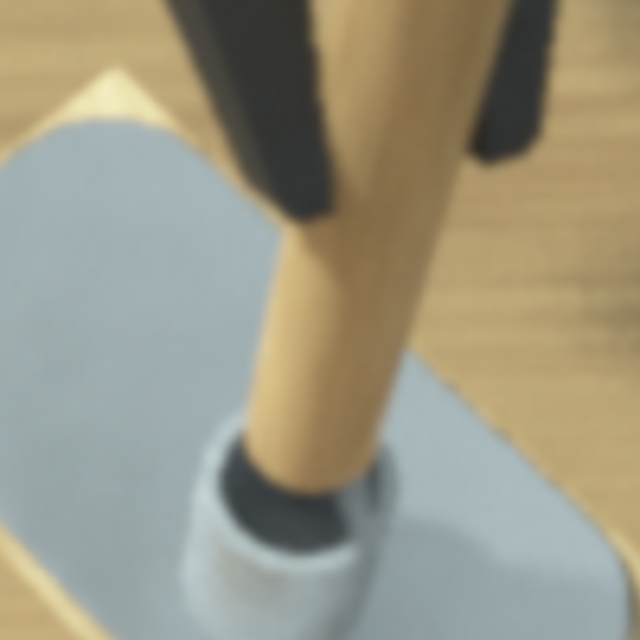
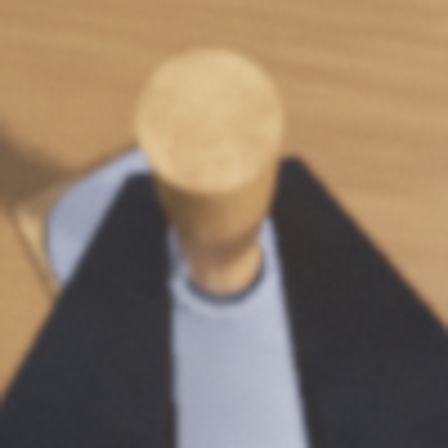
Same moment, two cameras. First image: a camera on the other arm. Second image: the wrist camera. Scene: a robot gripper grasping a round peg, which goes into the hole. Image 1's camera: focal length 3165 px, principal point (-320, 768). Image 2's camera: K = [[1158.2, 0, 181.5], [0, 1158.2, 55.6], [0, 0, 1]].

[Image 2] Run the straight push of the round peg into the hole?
Yes. It's lined up and straight, so slide it straight in.
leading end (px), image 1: (312, 431)
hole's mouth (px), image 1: (299, 482)
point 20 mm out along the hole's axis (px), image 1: (331, 353)
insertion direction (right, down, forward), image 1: [0.07, 0.36, 0.93]
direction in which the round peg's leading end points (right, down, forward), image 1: [0.07, 0.35, 0.93]
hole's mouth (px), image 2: (222, 261)
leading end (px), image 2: (221, 254)
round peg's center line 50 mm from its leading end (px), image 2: (215, 185)
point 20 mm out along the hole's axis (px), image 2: (220, 243)
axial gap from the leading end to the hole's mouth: 0.008 m
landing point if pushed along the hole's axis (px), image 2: (222, 261)
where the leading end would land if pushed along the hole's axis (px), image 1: (299, 482)
